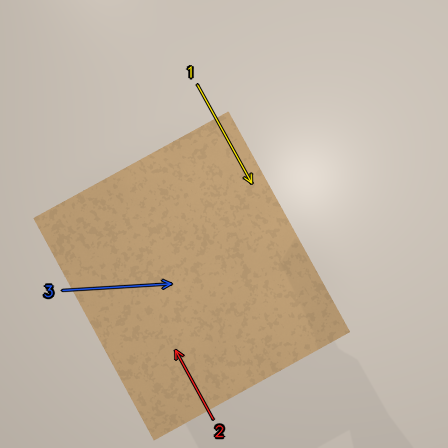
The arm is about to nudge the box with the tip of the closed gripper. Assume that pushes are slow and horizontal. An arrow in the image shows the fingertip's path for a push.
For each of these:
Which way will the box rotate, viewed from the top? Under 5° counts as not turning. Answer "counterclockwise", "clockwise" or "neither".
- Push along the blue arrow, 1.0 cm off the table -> counterclockwise
